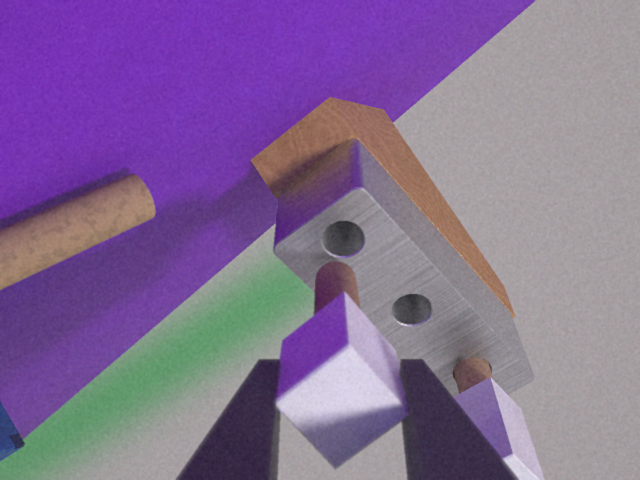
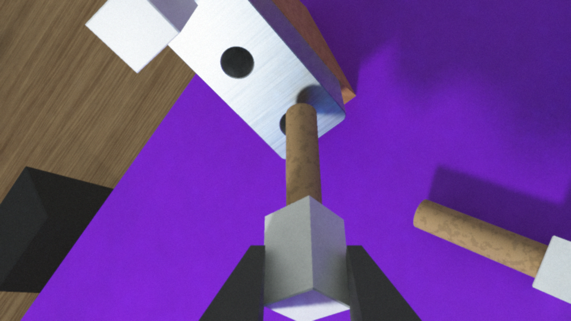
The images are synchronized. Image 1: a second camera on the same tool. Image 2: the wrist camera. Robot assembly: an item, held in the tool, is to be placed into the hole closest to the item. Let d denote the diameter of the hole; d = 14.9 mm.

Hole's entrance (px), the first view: (343, 239)
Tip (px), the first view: (335, 280)
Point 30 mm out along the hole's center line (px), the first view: (345, 290)
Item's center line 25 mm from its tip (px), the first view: (336, 305)
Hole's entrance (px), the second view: (295, 124)
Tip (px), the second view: (301, 114)
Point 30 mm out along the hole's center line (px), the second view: (295, 156)
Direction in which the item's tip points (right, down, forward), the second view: [-0.01, -0.78, 0.63]
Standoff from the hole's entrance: 10.1 mm
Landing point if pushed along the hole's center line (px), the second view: (300, 104)
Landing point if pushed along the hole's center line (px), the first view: (335, 264)
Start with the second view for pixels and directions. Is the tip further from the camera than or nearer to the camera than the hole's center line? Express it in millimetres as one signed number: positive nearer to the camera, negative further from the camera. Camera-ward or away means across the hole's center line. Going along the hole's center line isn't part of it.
10.5
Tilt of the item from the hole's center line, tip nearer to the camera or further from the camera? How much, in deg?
18° nearer
